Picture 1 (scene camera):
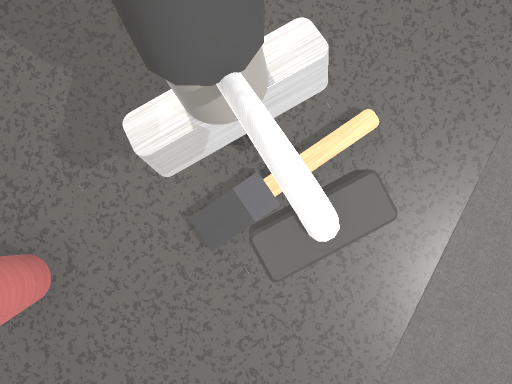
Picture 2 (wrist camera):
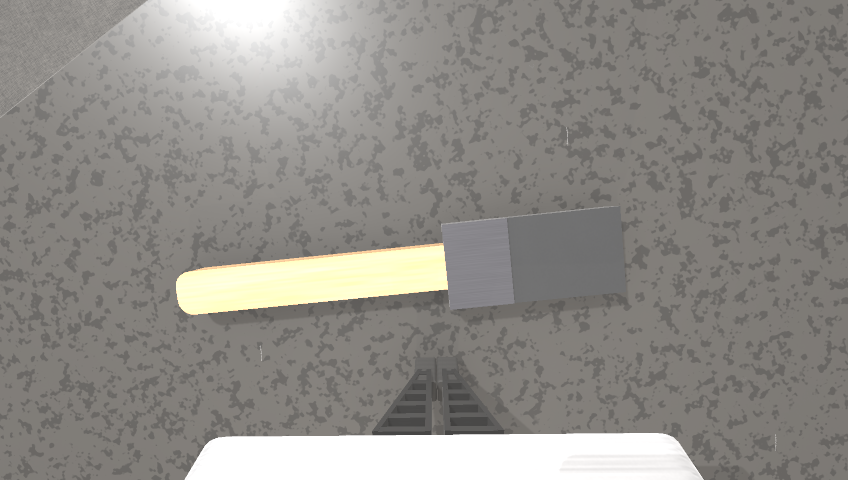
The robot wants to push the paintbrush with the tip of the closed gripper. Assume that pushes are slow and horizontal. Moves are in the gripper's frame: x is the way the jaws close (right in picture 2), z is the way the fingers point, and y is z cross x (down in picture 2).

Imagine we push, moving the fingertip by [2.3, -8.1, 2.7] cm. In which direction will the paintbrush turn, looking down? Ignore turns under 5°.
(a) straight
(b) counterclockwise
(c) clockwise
b

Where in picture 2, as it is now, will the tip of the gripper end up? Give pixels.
[486, 165]

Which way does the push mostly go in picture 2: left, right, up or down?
up
